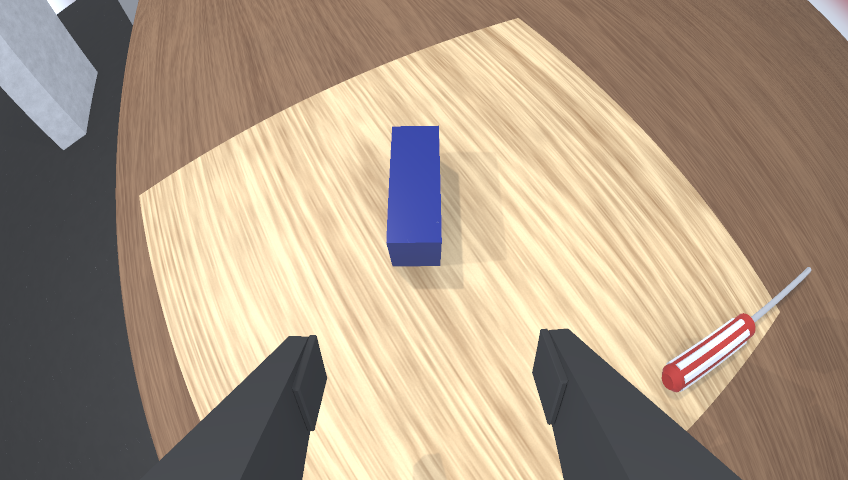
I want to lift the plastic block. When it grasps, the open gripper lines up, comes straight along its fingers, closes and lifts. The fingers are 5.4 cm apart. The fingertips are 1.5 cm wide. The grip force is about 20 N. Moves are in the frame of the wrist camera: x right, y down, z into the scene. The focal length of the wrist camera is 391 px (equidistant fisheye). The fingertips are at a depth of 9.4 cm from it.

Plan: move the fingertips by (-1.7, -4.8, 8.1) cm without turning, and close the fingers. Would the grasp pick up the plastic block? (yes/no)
yes

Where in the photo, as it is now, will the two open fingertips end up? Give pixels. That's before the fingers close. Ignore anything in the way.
(331, 199) and (449, 195)
